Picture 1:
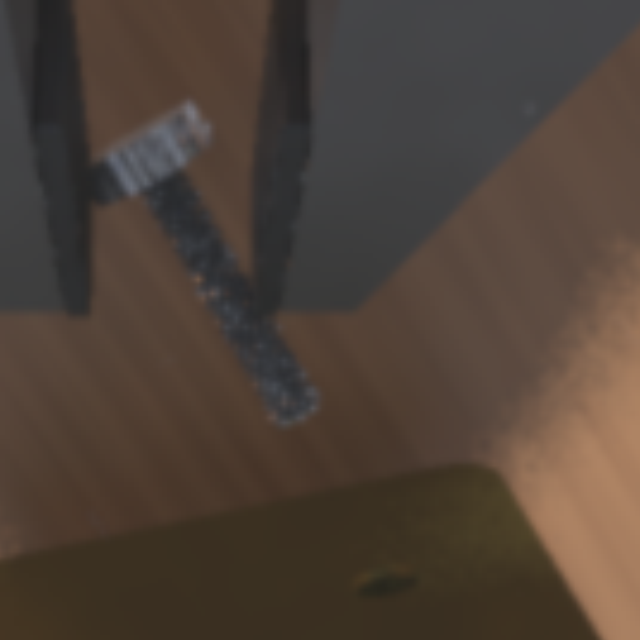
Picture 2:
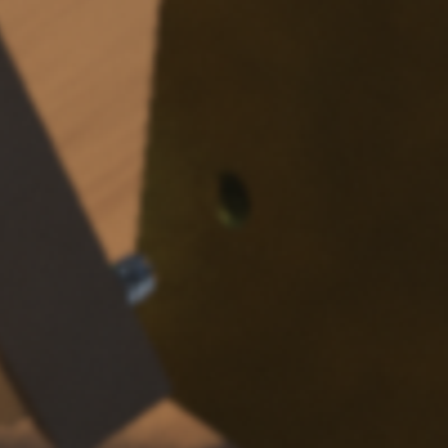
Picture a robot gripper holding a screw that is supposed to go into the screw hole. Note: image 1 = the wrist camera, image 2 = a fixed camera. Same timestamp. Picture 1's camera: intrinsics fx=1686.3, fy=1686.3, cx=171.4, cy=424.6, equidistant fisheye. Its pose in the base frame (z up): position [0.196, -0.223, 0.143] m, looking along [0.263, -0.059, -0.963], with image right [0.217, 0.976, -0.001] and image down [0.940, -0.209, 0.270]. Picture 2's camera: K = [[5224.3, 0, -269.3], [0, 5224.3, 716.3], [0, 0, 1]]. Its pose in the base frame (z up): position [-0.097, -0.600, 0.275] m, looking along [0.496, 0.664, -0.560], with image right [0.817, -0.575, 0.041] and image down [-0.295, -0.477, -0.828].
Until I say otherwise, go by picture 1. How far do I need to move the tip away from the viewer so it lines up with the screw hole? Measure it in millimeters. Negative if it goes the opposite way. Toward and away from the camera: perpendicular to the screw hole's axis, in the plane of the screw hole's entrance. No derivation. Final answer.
-2.2

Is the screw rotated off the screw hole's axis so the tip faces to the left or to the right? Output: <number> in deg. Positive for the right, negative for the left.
17.9

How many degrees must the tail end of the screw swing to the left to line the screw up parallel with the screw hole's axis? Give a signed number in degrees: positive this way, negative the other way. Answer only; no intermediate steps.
-17.9
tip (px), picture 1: [298, 412]
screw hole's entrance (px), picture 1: [386, 581]
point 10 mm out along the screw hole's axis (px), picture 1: [366, 480]
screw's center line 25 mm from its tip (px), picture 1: [158, 175]
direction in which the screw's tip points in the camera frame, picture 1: [0.51, 0.83, 0.23]
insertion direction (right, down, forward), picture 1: [0.22, 0.94, 0.26]
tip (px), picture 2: [137, 273]
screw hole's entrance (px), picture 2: [230, 198]
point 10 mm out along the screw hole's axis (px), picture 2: [161, 220]
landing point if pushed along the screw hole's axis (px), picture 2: [255, 234]
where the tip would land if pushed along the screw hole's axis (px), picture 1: [333, 583]

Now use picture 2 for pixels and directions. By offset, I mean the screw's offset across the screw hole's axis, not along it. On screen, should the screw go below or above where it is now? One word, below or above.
above

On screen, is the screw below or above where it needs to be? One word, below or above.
below

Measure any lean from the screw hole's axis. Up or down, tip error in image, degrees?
Up 10.7°

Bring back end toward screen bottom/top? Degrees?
Toward screen top, 10.7°
